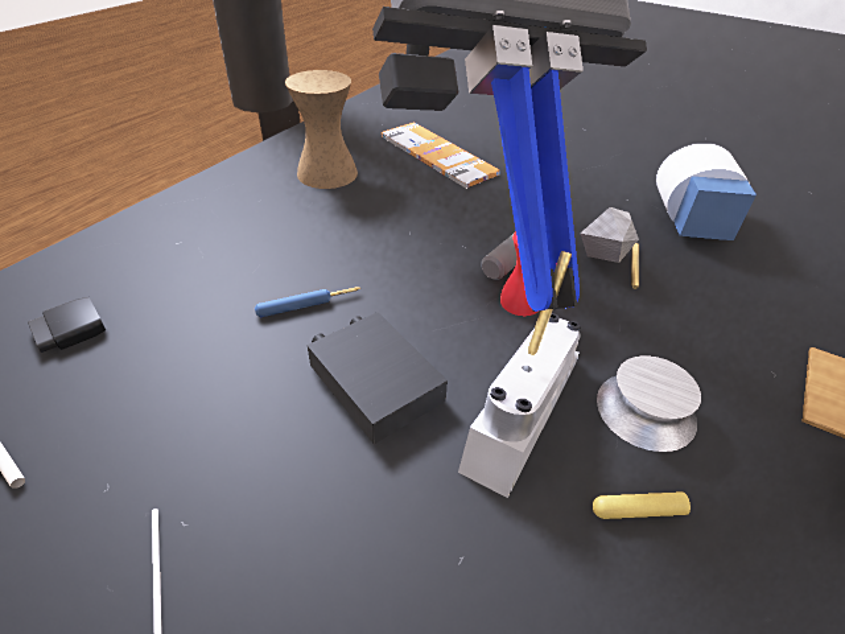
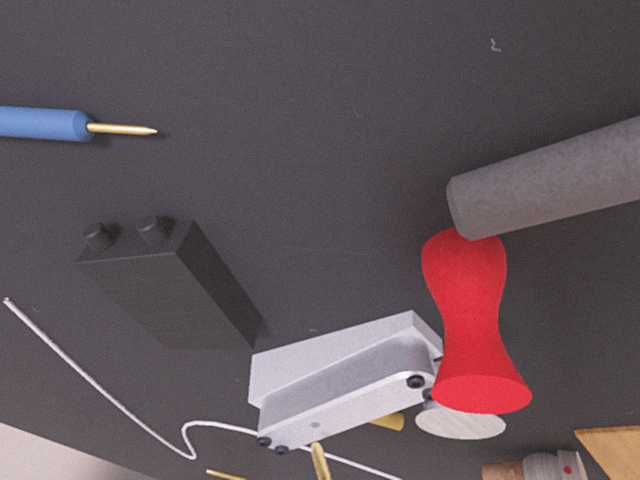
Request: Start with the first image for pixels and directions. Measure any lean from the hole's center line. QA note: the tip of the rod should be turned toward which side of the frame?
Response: Right

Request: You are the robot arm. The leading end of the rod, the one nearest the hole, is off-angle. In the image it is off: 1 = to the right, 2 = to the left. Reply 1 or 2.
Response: 2

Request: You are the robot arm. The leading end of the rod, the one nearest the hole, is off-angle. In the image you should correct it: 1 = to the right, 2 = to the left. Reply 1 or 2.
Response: 1

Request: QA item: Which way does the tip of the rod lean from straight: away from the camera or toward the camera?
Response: The tip leans 21° toward the camera.
